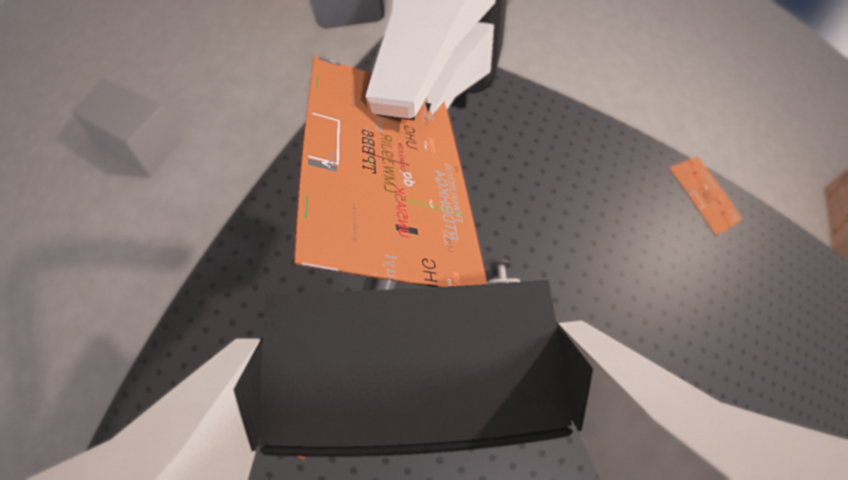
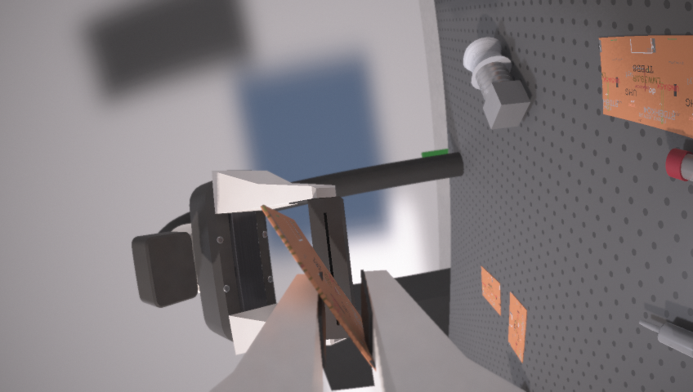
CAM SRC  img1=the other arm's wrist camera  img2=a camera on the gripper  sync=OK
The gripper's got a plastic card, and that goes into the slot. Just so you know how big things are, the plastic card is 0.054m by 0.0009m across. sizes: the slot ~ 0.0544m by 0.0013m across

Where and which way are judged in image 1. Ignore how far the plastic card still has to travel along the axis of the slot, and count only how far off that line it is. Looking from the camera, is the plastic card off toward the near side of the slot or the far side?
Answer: Near side
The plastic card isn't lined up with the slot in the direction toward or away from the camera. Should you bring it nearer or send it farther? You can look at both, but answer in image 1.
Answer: Farther
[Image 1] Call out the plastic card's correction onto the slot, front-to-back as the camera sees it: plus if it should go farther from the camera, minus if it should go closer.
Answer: +1.9 mm
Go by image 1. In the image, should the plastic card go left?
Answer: No
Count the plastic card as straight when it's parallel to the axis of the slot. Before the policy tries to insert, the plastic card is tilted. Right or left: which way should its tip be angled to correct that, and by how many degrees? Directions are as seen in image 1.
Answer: Left, 3 degrees
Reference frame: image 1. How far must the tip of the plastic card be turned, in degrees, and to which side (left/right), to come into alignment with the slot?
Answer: 3 degrees, left
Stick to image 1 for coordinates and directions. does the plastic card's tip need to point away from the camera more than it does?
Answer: yes
